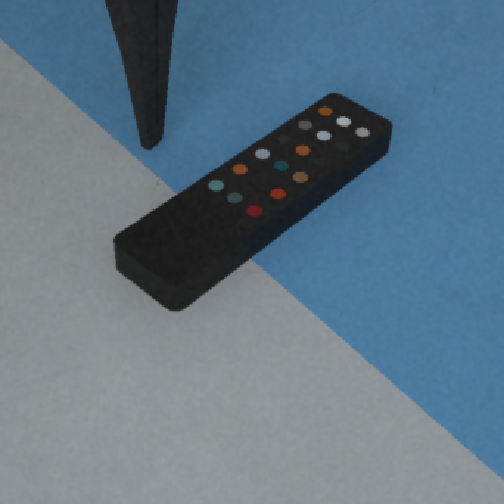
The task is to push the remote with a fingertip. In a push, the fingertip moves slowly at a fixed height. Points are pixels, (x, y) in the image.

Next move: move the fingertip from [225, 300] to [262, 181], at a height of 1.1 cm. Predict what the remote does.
It slides, and turns clockwise by about 10° (seen from above).
